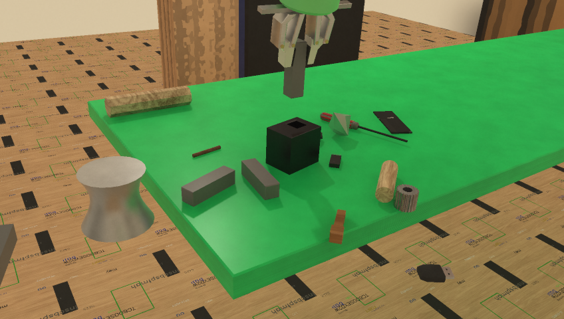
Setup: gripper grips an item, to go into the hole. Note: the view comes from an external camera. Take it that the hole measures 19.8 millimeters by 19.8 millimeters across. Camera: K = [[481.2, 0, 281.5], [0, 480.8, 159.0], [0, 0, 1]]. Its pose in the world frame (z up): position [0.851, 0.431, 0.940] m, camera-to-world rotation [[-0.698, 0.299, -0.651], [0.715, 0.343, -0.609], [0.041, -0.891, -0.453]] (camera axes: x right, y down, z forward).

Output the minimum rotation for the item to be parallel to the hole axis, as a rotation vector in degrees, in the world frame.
[0, 0, 0]
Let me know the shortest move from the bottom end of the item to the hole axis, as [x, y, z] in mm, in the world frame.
[-0.3, 8.7, 0.0]
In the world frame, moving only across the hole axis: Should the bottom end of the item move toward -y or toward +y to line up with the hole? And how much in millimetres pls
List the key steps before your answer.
Move to the right ≈ 6.7 mm, along [-0.67, 0.75, 0.00]
Move away from the viewer ≈ -5.6 mm, along [-0.75, -0.67, 0.00]
y: 6.7 × 0.75 + -5.6 × -0.67 = 8.8 mm
Final answer: +y, 8.8 mm
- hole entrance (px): (296, 123)
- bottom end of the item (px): (293, 95)
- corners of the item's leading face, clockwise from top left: (284, 94), (295, 92), (302, 96), (291, 98)
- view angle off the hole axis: 67°
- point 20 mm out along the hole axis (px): (297, 109)
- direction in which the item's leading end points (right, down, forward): [-0.05, 0.89, 0.45]
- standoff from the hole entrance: 36.5 mm
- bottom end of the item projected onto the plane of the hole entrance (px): (291, 121)
